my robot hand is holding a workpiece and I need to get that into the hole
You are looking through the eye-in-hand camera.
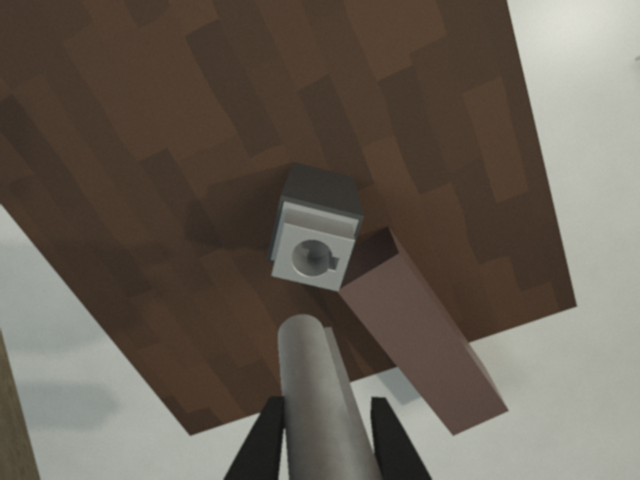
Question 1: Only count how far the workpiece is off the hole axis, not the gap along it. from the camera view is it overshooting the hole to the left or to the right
to the left
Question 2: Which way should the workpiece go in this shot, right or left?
It should go right.
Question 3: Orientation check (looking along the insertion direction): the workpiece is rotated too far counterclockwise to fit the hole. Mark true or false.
True
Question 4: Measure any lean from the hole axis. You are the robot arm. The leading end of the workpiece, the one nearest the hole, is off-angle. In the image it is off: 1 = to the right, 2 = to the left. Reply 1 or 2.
2
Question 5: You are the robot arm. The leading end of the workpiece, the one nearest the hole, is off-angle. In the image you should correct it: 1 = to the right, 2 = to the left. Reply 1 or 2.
1
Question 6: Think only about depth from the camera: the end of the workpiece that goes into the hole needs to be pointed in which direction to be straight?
Toward the camera
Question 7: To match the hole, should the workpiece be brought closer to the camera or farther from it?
Closer
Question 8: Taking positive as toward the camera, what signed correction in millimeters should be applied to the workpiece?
+5.7 mm
